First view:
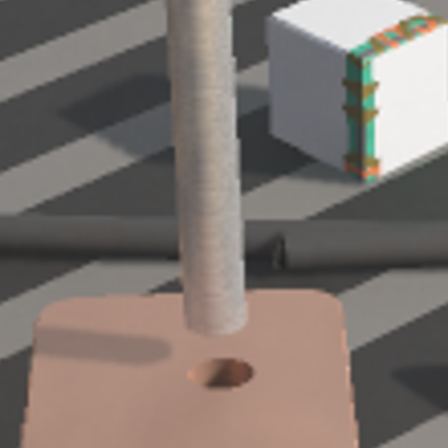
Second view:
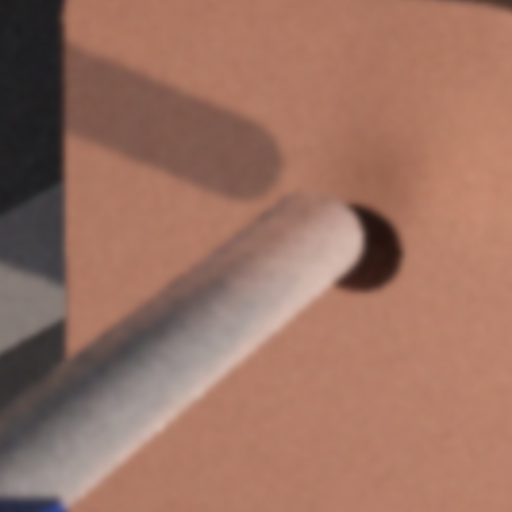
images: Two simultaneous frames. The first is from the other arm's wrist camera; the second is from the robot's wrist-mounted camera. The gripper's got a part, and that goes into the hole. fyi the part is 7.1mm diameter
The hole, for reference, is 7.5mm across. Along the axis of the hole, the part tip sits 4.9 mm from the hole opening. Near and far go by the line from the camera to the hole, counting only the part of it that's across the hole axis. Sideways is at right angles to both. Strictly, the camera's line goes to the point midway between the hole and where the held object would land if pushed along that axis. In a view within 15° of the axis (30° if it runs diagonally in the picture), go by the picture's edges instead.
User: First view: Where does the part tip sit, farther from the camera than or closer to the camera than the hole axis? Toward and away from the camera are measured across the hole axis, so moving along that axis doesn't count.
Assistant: Farther
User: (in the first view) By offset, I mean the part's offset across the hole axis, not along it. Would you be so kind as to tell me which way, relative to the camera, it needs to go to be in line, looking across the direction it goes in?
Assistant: Toward the camera
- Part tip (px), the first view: (215, 321)
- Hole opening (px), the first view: (221, 373)
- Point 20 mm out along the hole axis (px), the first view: (213, 215)
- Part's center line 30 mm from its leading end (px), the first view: (202, 81)
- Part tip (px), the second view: (313, 234)
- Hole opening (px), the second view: (354, 248)
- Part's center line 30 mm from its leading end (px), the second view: (37, 455)
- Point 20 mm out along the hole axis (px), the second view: (195, 382)
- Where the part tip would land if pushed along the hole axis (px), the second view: (349, 205)
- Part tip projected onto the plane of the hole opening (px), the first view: (217, 359)
